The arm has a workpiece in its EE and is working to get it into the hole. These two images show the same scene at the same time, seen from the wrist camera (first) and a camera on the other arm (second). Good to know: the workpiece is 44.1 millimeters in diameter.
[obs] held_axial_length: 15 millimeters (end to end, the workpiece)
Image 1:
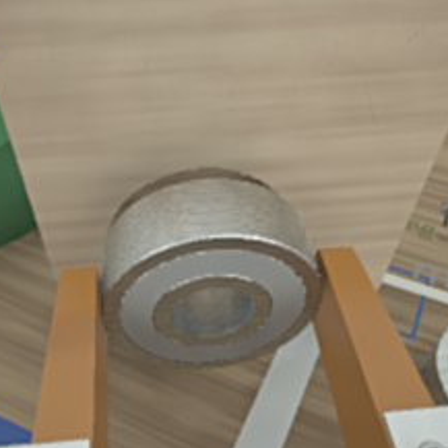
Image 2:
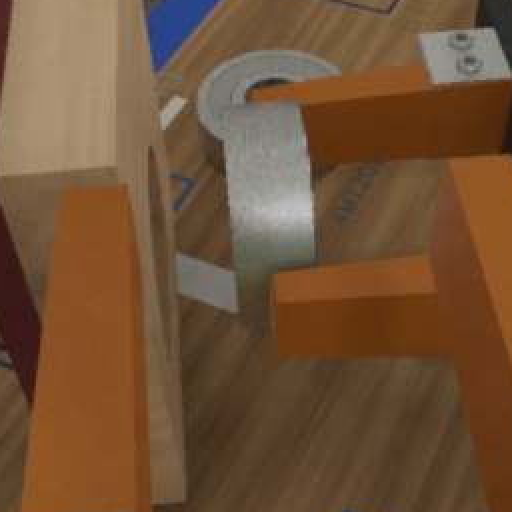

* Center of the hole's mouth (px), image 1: [199, 243]
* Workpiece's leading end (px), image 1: [204, 259]
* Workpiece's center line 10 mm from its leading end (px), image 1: [209, 295]
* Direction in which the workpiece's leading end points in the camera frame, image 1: [-0.09, -0.80, 0.59]
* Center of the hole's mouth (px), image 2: [162, 257]
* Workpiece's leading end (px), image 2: [230, 219]
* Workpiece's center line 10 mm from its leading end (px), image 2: [280, 214]
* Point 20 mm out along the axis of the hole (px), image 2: [260, 248]
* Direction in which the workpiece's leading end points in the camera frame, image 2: [-1.00, 0.09, -0.01]
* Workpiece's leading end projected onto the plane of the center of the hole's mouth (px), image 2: [156, 226]
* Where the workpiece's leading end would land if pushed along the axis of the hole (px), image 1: [196, 213]

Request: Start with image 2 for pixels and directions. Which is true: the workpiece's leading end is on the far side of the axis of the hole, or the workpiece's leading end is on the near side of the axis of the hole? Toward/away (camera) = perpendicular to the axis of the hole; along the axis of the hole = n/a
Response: Near side

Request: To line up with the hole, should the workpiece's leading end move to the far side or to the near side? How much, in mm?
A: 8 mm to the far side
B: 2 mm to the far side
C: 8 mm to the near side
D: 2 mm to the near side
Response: A

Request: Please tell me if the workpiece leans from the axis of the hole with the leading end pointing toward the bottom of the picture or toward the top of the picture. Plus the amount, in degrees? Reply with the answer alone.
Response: 0.7° up

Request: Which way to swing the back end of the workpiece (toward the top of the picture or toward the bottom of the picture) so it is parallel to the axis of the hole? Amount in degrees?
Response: 0.7° up
